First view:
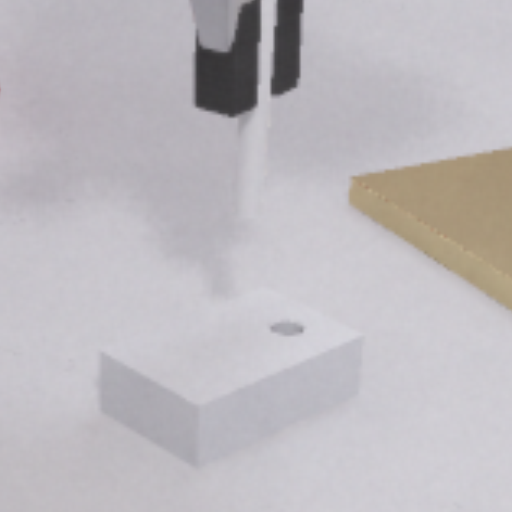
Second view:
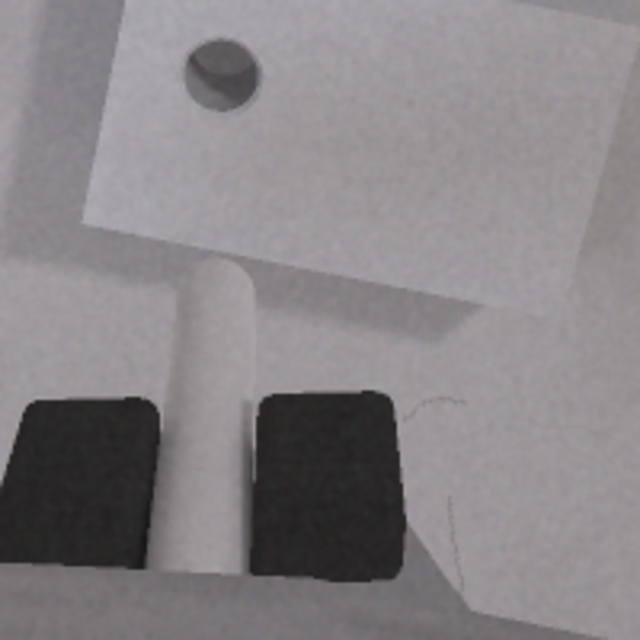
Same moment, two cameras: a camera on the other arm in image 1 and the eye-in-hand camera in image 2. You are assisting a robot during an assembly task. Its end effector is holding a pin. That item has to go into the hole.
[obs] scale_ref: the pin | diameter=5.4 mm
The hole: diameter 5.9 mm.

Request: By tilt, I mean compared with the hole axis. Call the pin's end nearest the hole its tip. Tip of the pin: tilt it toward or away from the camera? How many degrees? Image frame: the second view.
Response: Toward, 3°

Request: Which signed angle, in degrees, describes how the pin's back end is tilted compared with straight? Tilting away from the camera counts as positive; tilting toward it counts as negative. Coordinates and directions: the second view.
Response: -3°

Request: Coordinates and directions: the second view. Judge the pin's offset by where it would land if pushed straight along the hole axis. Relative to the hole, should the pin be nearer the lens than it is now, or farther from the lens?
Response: Nearer

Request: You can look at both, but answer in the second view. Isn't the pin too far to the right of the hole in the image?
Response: Yes
